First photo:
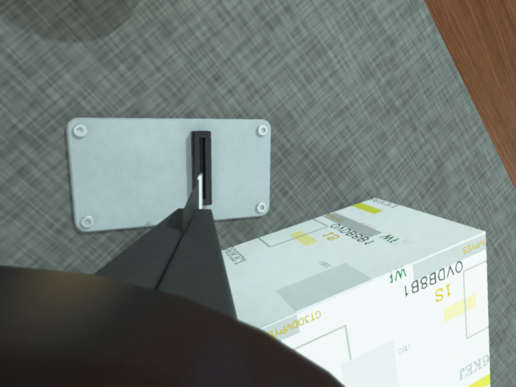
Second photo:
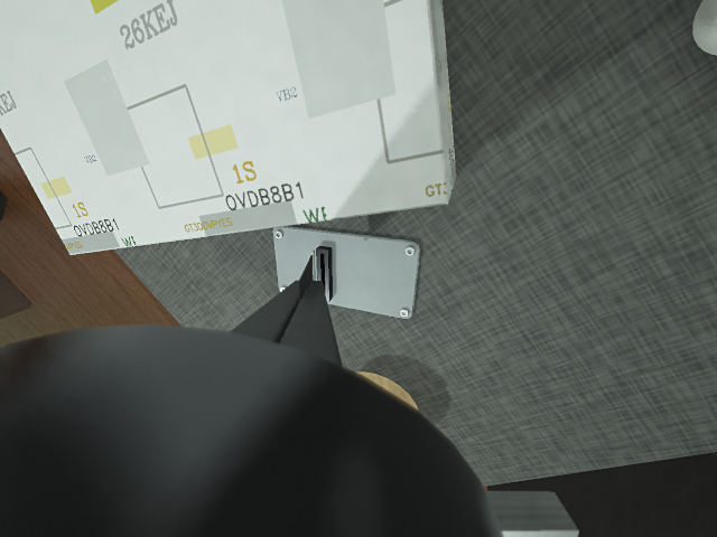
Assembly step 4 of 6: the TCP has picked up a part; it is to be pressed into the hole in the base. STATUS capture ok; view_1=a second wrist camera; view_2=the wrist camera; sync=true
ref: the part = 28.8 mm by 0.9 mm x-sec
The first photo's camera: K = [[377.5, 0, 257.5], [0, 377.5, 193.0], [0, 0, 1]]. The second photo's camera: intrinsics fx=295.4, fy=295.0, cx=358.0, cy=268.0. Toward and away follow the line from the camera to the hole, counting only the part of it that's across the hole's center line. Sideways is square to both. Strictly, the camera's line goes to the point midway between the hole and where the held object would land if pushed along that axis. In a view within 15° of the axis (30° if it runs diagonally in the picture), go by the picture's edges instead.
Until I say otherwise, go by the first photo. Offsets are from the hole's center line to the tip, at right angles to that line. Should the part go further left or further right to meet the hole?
right

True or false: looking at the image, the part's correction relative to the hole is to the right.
True

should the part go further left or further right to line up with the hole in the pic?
further right

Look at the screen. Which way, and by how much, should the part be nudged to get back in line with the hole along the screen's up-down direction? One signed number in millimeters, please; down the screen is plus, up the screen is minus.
-12.1 mm

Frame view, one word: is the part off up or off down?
down

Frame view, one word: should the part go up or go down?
up

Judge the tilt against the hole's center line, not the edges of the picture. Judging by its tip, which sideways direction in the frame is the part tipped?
Right

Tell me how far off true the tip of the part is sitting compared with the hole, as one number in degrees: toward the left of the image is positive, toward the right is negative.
-20°

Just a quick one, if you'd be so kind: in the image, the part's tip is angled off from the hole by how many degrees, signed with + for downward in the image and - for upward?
-6°

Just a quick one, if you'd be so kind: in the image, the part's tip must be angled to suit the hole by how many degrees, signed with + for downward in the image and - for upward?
+6°

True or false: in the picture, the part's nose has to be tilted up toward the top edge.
False
